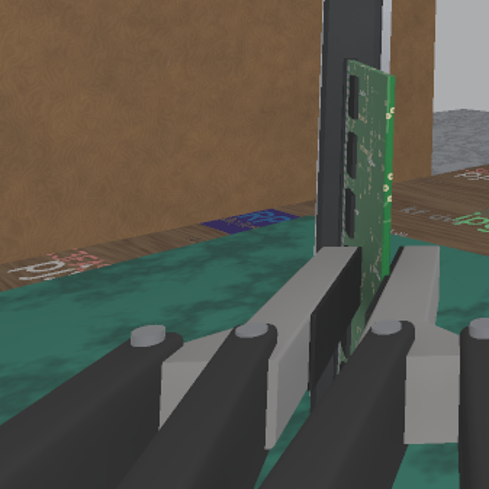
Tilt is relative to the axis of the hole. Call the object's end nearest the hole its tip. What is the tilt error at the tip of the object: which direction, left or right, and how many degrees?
Left, 11.1°
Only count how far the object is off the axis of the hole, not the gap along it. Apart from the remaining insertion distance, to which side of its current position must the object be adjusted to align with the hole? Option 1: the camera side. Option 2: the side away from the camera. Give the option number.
2
